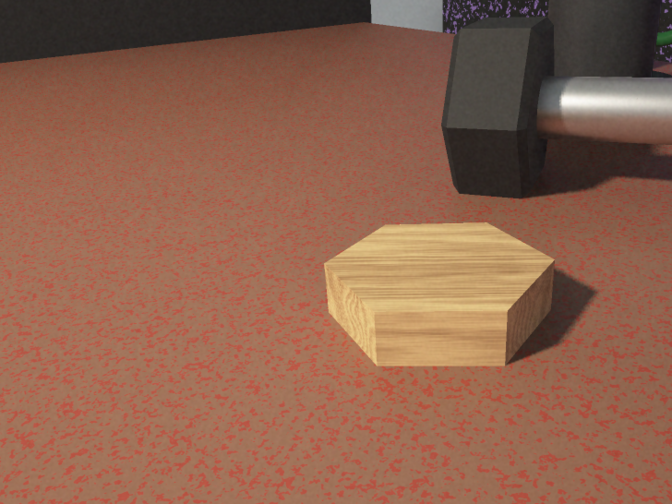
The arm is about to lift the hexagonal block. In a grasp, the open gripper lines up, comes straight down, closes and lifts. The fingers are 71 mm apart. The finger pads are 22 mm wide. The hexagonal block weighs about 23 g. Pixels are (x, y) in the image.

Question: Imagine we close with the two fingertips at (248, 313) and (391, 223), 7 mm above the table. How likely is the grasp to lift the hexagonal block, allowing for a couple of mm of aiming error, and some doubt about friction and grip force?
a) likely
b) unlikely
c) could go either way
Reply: b
